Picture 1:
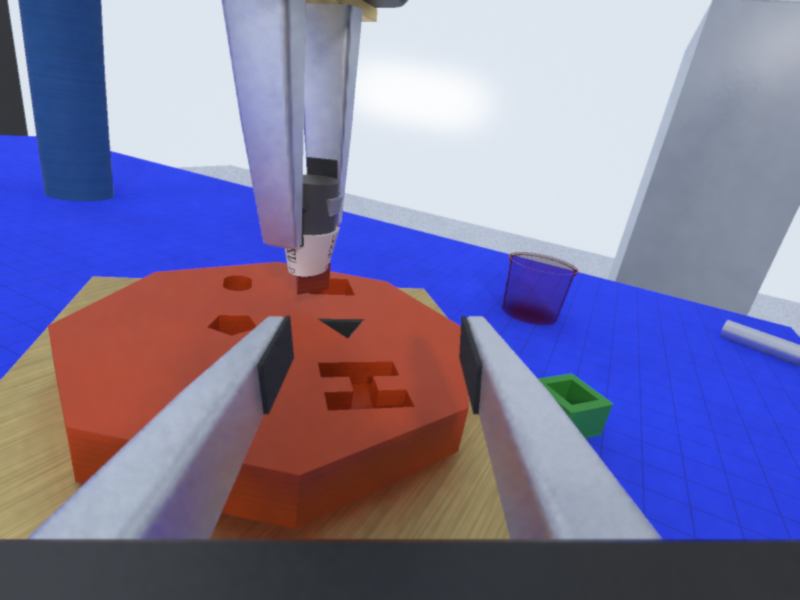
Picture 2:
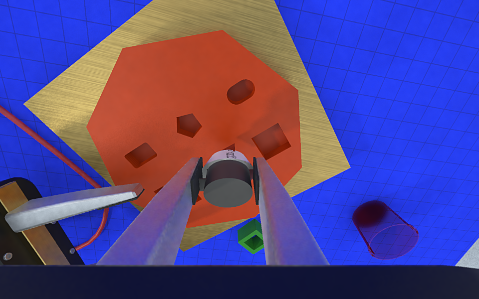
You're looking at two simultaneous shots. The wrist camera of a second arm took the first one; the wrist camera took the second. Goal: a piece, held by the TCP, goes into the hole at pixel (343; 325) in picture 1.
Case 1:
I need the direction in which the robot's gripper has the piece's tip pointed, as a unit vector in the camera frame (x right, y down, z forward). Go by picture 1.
[-0.15, 0.91, 0.38]
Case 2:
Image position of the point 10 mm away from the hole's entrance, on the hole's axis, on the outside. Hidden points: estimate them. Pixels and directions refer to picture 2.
(222, 176)
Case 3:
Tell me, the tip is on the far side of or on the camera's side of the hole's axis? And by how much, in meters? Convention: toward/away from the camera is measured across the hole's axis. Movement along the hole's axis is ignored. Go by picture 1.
far side, 0.0132 m
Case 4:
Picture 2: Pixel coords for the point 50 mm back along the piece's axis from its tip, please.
(228, 192)
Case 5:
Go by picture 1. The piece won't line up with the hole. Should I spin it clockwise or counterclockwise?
Spin it 32° counterclockwise.
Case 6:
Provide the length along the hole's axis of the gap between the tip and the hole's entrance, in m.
0.0113 m
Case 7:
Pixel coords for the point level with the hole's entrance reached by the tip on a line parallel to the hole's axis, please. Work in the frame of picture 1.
(305, 310)
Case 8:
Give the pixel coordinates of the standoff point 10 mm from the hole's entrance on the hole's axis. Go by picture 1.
(345, 305)
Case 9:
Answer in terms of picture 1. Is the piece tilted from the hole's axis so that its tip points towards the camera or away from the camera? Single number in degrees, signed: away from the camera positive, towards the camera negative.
0
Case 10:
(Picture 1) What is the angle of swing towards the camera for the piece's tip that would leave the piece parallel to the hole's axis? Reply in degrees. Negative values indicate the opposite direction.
0
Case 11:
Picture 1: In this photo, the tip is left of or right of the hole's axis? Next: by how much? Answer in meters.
left, 0.0182 m
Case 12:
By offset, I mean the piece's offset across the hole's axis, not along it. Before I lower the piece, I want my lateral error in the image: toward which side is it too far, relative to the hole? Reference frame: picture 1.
The left.
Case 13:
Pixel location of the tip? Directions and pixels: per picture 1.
(307, 288)
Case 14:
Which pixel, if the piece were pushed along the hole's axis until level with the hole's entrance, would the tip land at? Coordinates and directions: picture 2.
(228, 147)
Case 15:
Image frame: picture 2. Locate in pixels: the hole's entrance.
(222, 170)
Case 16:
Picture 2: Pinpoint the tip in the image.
(228, 153)
